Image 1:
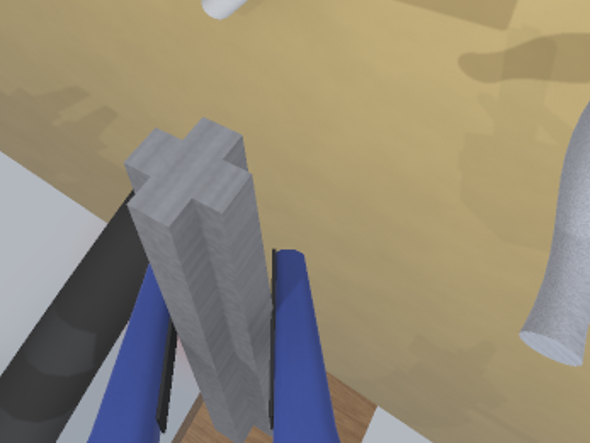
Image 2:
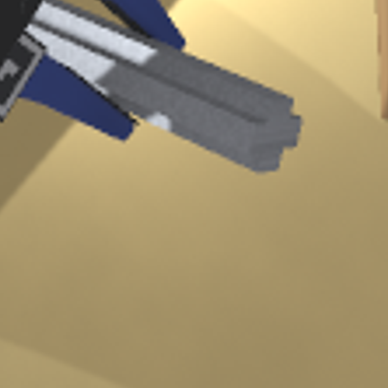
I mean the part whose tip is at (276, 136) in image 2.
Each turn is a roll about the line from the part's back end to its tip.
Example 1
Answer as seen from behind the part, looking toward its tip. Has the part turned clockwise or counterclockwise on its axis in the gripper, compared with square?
clockwise
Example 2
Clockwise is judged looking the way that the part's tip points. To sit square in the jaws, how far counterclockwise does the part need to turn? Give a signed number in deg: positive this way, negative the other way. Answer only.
31
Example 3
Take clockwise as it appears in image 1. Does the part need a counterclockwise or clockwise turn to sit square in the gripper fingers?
counterclockwise
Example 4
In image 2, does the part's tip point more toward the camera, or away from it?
toward
